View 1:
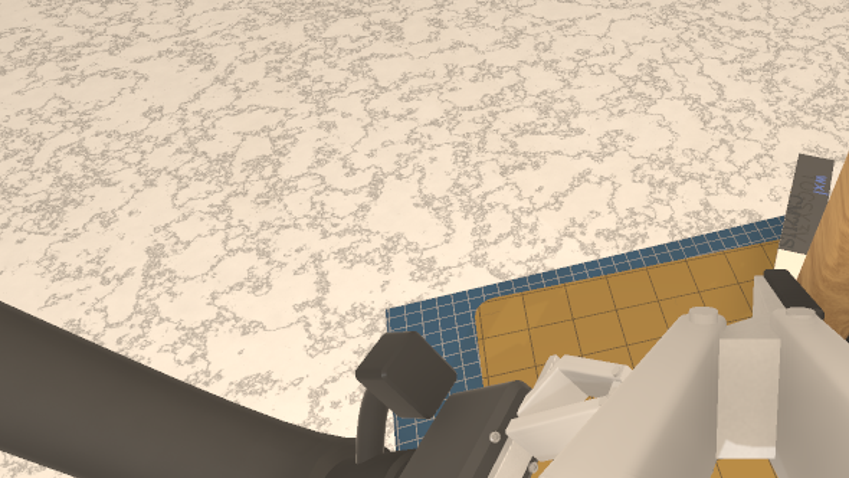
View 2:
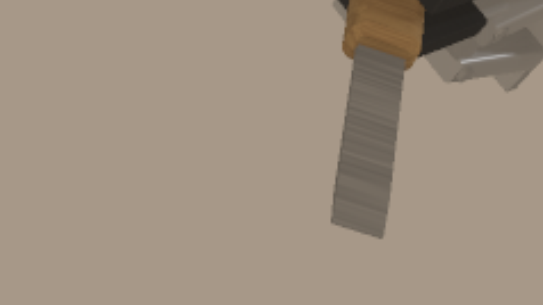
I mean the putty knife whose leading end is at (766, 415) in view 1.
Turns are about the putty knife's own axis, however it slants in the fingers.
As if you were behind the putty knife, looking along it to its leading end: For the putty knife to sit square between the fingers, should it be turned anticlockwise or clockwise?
anticlockwise
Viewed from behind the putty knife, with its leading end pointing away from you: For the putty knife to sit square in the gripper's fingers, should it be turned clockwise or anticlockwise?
anticlockwise
